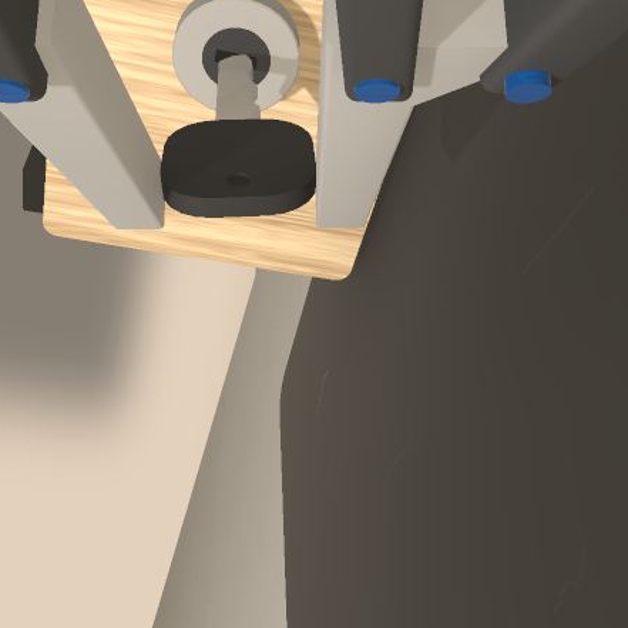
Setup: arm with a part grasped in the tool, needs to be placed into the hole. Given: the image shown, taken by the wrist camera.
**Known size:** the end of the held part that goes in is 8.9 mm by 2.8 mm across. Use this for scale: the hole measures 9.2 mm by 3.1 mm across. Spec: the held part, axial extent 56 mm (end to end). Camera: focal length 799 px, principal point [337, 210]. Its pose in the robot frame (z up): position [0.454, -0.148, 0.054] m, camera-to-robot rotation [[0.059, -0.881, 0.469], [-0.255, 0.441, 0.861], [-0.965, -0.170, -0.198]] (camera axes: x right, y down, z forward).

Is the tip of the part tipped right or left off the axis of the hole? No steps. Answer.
left

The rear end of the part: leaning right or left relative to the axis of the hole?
right

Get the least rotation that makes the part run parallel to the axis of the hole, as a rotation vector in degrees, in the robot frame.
[-1, 1, -2]
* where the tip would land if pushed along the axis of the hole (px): [240, 58]

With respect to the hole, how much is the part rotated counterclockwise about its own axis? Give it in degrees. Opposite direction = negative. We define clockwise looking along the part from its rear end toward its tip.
+14

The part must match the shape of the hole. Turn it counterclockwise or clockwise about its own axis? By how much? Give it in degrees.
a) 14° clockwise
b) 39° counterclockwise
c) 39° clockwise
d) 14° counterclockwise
a
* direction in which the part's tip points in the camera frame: [-0.09, -0.57, 0.82]
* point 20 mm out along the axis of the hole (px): [232, 104]

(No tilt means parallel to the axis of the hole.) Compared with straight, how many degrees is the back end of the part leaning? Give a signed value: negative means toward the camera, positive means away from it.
-2°

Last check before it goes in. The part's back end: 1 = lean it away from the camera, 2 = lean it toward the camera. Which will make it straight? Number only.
1
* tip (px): [240, 61]
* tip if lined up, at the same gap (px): [236, 62]

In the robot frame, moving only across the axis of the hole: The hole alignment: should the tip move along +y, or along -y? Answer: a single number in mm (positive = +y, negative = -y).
+0.6
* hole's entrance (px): [236, 59]
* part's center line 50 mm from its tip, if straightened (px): [229, 193]
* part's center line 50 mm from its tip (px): [239, 186]
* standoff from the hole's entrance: 1.6 mm

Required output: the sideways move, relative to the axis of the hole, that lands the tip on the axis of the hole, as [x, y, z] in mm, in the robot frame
[-0.3, 0.6, 0.8]
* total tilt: 2°
